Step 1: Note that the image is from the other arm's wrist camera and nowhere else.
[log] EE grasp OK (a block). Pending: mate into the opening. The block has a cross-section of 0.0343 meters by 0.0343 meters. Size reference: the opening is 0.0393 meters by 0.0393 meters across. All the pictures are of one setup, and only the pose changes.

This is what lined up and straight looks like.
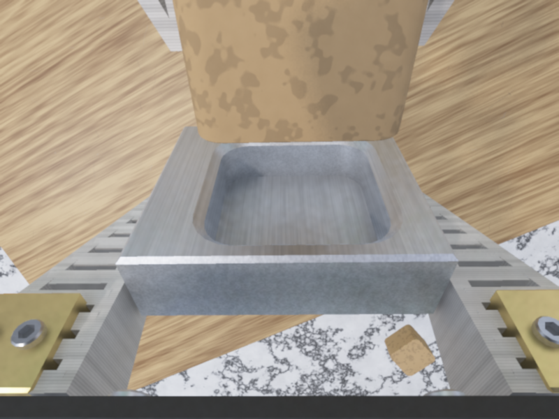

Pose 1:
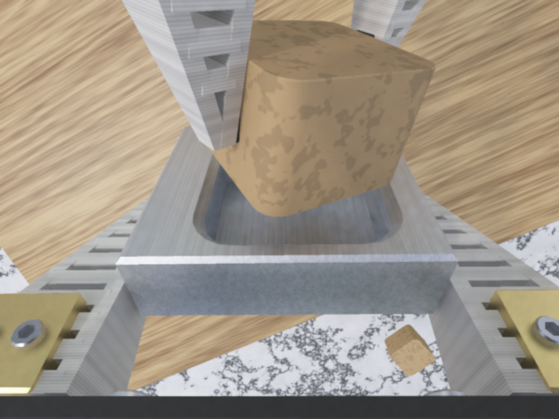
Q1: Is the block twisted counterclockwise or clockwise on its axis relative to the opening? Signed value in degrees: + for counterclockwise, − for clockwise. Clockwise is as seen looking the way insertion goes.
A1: 31
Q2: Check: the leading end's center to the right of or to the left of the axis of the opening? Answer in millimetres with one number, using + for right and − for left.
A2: -0.1
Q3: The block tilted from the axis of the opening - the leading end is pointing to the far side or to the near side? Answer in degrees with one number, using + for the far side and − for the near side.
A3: 0
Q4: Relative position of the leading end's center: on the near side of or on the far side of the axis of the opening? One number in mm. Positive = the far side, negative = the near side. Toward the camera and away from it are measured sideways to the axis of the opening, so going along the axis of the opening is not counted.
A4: 1.8
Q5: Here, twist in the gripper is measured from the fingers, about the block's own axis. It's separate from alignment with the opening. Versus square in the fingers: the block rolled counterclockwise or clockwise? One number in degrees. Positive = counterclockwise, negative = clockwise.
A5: -15

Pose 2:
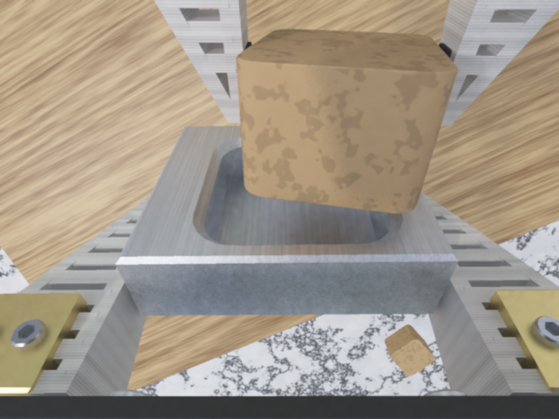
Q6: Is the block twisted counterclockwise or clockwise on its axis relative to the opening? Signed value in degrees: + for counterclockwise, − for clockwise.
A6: -12
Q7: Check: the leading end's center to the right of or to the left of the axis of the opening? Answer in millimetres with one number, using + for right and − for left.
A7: 8.5
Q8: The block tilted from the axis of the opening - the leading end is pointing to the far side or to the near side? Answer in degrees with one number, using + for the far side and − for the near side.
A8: -4
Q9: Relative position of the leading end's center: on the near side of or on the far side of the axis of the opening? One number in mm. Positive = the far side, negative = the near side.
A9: 1.2
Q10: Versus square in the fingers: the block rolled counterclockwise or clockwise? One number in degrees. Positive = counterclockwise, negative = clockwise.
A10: -10

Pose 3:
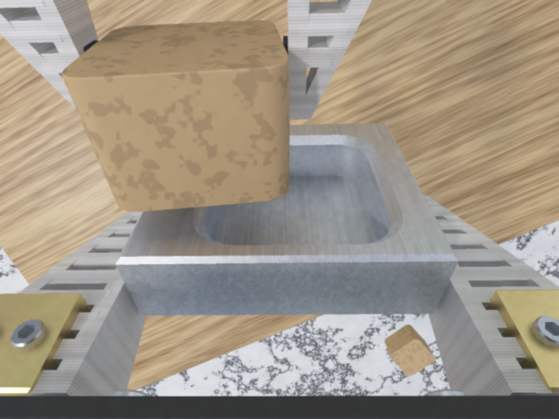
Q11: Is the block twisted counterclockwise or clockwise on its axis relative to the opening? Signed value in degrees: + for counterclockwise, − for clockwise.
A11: 6
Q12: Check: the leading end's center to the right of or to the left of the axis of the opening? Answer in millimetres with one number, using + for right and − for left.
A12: -19.6
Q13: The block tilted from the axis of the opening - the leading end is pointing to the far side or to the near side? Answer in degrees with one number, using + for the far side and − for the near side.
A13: 0
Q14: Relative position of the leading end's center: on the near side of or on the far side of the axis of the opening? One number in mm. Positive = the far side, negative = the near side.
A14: 2.7
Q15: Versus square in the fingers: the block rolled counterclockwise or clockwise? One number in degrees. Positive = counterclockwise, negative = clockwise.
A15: 6

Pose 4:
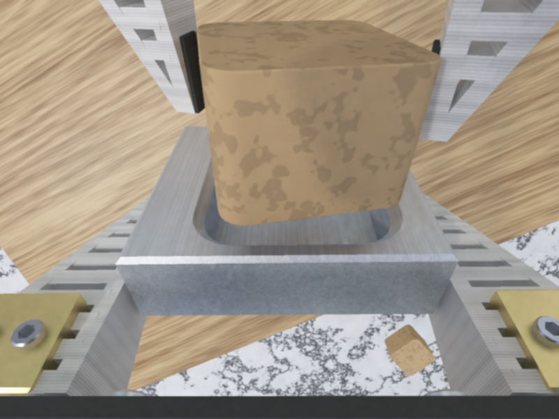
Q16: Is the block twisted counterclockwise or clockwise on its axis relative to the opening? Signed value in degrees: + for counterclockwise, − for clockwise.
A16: 12
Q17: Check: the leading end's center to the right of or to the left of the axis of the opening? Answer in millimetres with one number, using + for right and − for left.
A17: 0.2
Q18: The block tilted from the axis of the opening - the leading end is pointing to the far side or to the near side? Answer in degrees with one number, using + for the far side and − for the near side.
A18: -2
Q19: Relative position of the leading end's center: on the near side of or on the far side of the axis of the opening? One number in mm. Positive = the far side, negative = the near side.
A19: -5.1
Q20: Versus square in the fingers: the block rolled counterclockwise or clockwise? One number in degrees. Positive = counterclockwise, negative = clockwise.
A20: 31

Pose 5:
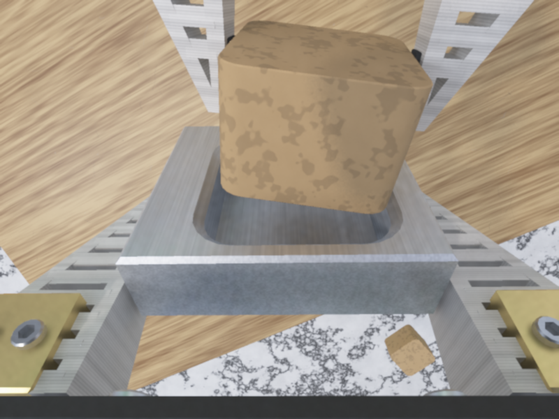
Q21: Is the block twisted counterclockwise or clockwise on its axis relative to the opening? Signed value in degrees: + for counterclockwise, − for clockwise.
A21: -6
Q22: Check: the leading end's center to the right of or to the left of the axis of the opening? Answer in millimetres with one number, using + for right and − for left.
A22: 2.5
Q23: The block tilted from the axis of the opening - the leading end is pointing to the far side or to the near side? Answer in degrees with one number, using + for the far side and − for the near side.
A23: -1
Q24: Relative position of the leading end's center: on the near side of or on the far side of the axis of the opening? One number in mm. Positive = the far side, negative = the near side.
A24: 2.2
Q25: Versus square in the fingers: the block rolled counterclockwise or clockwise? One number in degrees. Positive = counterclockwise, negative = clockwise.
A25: 0

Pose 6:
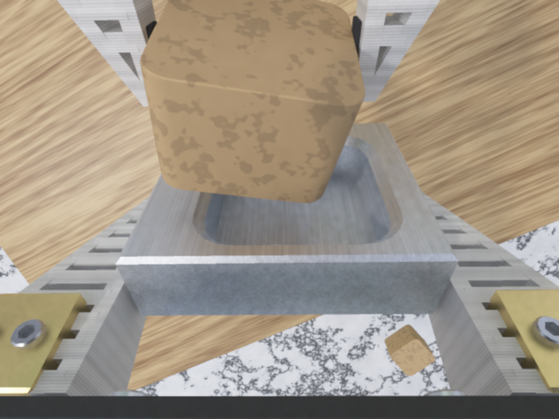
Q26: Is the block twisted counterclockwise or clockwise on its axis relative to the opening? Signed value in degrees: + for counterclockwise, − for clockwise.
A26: 0
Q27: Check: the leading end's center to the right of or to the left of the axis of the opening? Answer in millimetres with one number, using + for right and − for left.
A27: -10.3
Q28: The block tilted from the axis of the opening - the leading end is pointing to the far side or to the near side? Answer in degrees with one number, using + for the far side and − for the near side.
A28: 15
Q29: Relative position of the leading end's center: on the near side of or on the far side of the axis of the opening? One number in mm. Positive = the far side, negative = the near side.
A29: 5.2
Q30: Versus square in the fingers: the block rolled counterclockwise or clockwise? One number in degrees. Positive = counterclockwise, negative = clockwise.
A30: -1

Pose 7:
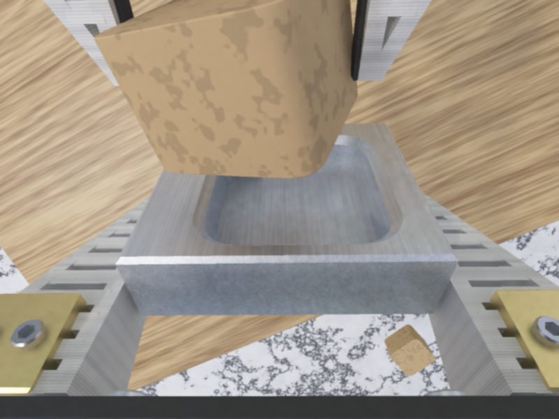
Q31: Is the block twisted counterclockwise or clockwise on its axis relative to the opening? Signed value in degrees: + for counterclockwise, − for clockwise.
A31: -22
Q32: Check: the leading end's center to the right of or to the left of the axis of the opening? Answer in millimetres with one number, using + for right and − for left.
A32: -6.7
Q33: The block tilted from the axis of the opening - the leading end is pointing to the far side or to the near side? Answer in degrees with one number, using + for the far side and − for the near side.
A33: 0
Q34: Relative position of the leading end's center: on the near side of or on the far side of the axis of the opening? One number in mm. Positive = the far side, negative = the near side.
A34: 0.1
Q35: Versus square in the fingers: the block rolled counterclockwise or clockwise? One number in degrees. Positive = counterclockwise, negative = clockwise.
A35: -22
